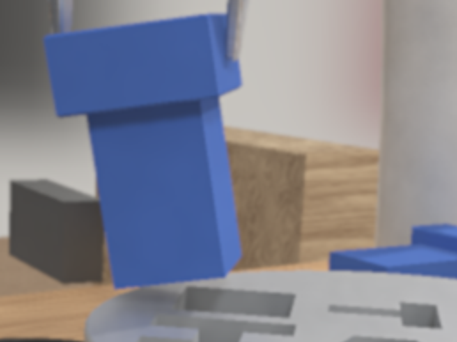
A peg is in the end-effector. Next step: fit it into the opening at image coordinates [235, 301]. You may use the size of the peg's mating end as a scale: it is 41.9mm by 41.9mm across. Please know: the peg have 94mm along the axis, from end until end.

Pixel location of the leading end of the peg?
(180, 272)

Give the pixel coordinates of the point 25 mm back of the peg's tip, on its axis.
(170, 208)

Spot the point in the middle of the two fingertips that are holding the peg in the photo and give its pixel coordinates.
(146, 54)

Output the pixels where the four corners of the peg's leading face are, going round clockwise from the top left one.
(114, 289), (139, 266), (241, 255), (225, 277)

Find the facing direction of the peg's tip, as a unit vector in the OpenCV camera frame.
[0.13, 0.97, 0.21]

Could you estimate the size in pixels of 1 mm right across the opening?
2.6

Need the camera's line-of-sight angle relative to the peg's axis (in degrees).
80

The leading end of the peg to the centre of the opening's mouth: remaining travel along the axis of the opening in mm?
9.4 mm

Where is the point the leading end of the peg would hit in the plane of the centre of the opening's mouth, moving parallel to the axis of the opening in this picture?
(179, 296)

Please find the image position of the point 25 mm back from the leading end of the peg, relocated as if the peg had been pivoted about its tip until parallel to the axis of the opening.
(183, 207)

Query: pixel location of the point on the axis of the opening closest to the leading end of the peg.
(237, 277)

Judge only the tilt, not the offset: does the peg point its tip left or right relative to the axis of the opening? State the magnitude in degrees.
11° right

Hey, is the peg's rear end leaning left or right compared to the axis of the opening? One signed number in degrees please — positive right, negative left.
-11

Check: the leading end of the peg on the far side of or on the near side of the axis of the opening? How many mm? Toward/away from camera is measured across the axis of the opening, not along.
Hard to tell from this view: probably between 5.0 mm to the near side and 9.0 mm to the far side. A closer look or another angle would help.

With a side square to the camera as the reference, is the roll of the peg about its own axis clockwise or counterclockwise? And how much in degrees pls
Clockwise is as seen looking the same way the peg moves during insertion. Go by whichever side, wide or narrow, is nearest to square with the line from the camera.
13° clockwise

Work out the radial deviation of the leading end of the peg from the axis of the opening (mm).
22.3
